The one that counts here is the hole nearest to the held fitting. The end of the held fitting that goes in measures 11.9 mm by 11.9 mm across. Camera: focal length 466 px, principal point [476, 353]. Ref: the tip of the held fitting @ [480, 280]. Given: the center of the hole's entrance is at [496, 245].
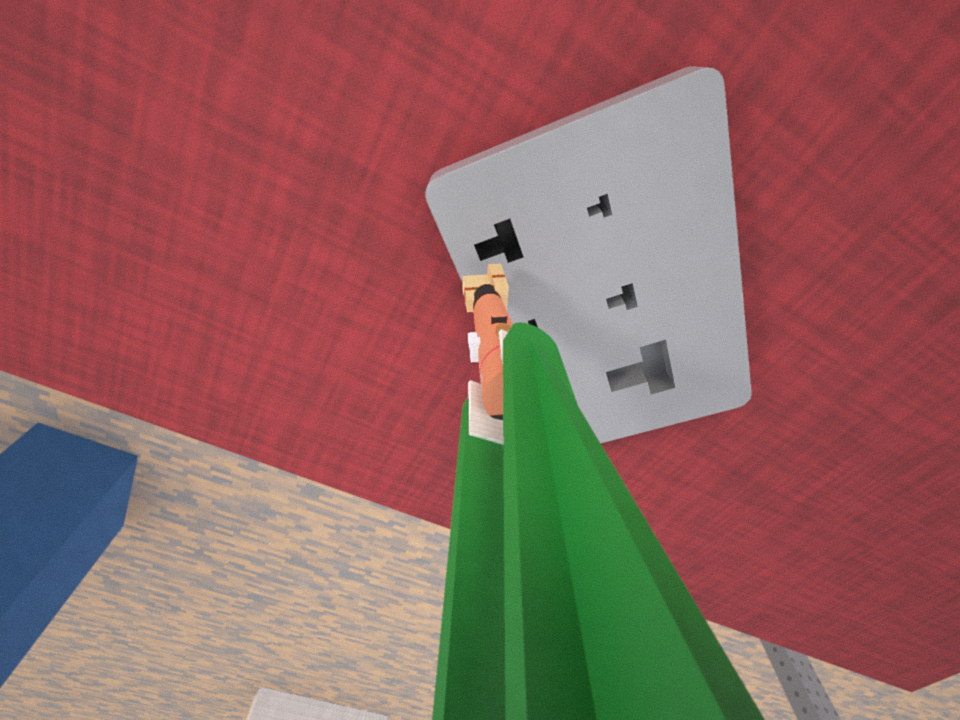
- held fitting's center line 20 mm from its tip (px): [491, 318]
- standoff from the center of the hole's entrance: 0.68 cm
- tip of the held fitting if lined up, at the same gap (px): [497, 253]

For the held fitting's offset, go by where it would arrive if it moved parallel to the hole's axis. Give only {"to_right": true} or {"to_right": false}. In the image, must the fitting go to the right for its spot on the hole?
{"to_right": true}

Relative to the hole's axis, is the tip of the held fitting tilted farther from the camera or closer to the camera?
closer

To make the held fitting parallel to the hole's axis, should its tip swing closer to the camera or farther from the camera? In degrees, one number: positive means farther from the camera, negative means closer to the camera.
9

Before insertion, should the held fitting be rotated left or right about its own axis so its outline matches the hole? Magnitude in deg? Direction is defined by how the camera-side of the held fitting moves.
22 deg left

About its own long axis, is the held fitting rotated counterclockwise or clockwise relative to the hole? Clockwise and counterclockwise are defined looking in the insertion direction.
clockwise

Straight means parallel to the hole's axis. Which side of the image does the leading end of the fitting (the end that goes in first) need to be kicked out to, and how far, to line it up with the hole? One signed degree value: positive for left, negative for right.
-8°

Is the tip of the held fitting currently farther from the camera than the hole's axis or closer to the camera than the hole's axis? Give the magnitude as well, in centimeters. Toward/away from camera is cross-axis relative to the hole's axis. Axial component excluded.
0.88 cm farther

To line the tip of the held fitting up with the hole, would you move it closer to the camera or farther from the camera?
closer
